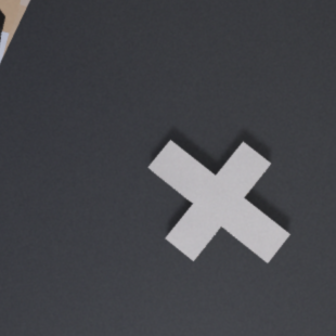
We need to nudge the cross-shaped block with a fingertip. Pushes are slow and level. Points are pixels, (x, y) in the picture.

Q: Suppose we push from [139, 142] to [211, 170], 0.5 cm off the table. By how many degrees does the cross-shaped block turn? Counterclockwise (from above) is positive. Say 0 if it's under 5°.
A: -16
